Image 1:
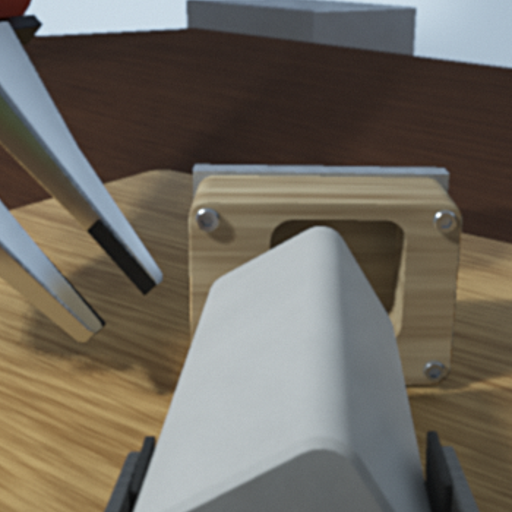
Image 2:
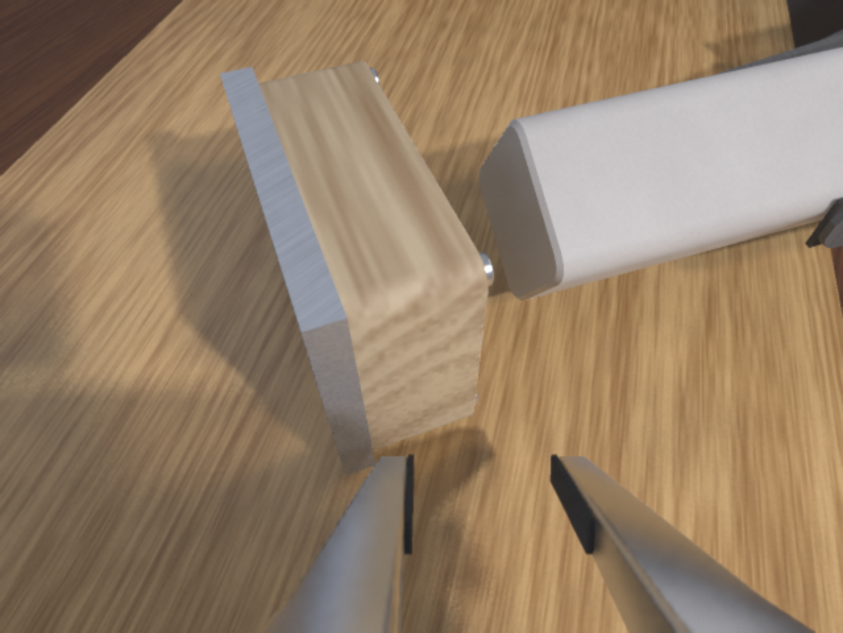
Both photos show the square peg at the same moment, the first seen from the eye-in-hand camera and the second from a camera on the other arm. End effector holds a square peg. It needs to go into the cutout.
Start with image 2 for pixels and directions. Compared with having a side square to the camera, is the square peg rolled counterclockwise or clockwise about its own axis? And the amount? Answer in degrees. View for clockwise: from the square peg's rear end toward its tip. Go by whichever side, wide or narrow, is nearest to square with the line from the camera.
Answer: 11° clockwise
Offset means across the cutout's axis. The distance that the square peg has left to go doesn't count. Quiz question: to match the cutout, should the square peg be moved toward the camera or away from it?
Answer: Away from it
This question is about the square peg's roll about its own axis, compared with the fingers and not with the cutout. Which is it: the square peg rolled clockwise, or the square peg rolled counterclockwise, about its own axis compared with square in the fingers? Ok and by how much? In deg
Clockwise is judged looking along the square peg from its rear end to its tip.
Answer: 30° counterclockwise
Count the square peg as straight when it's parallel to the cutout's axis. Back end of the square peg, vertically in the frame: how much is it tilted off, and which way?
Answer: 2°, down
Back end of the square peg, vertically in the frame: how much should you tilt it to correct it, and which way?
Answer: 2°, up
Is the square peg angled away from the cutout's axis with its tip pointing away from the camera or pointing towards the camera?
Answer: away
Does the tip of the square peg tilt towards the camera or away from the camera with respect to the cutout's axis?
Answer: away
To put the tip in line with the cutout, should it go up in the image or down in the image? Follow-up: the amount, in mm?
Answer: 7.3 mm up
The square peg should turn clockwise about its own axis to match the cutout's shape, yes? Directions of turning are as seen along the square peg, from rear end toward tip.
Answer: yes
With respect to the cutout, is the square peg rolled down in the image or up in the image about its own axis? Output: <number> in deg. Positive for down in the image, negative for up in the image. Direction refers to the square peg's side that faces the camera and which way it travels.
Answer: 31
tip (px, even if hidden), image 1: (302, 312)
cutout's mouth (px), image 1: (337, 283)
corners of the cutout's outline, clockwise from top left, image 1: (270, 219), (407, 220), (400, 344), (268, 345)
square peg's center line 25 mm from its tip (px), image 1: (300, 355)
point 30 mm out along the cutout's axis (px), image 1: (346, 328)
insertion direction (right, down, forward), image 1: [-0.07, -0.27, 0.96]
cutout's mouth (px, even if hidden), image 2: (412, 217)
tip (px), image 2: (513, 219)
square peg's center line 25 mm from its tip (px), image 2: (602, 197)
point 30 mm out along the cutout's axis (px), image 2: (517, 188)
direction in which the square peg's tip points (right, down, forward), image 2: [-0.95, 0.26, -0.16]
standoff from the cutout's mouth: 23.0 mm
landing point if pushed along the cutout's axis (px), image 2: (428, 243)
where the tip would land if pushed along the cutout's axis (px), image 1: (299, 279)
